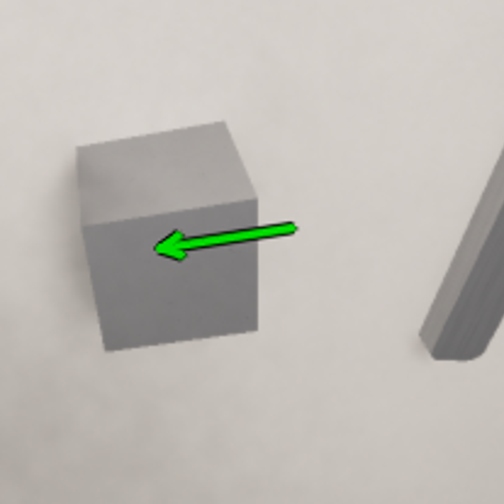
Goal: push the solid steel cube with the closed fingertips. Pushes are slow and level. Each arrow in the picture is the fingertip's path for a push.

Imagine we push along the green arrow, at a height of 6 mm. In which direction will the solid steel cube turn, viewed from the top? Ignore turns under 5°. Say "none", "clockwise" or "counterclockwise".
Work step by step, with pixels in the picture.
The push goes from (292, 228) to (160, 248).
In the picture, it goes mostly left.
The center of mass is at (164, 236). Projected to the push's height, it's at (157, 206).
The push's line passes below the center of mass.
Pushing left, below the center of mass, turns it clockwise.
Answer: clockwise
